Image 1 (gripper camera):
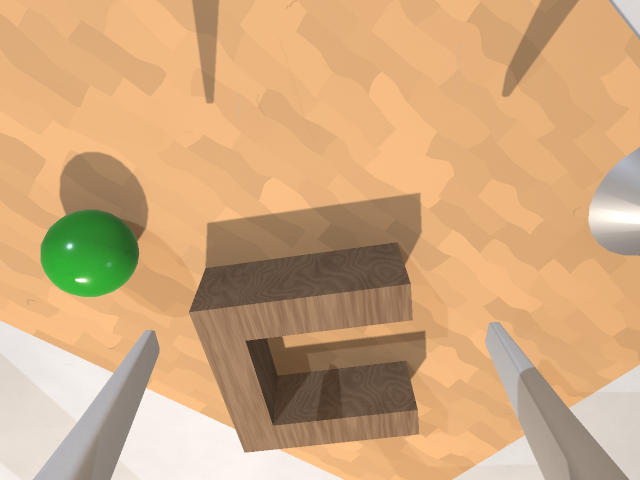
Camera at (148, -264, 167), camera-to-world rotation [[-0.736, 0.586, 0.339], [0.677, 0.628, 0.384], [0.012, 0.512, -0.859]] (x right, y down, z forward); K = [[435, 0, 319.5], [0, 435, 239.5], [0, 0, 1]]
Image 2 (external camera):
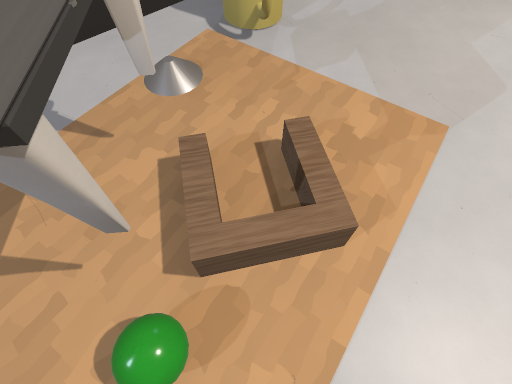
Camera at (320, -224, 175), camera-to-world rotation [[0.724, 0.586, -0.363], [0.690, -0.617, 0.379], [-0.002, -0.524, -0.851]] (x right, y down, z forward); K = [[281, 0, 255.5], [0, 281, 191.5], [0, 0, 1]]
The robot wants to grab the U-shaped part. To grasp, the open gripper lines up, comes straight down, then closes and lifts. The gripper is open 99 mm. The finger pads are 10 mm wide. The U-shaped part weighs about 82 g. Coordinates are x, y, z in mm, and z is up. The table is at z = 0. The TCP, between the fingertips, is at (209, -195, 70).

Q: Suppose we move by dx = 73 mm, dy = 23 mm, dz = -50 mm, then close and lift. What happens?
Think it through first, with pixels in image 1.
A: Open fingertips: (137, 368) and (344, 364)
Their height above the table: 19 mm
Way in: clear.
The fingers overlap it by 12 mm from their tips.
Width at the pads: 19 mm
Once gripped, the pads press on it about 5° from head-on.
Weight: about 82 g
Center of mass: (298, 356), 27 mm horizontally from the middle of where it's gripped
The pads can hold that.
Answer: It's held firmly, and lifts cleanly.

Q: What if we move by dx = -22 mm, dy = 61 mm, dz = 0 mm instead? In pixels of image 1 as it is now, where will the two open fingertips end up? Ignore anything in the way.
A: (345, 405) and (639, 398)

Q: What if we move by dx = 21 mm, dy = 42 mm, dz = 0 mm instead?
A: (219, 434) and (498, 427)

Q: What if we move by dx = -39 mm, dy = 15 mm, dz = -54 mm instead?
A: (293, 210) and (547, 204)

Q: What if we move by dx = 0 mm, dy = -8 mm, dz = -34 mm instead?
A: (168, 260) and (442, 253)

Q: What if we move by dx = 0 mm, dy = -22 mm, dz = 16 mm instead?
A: (66, 339) and (463, 330)

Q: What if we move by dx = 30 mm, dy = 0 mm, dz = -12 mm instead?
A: (115, 359) and (401, 352)
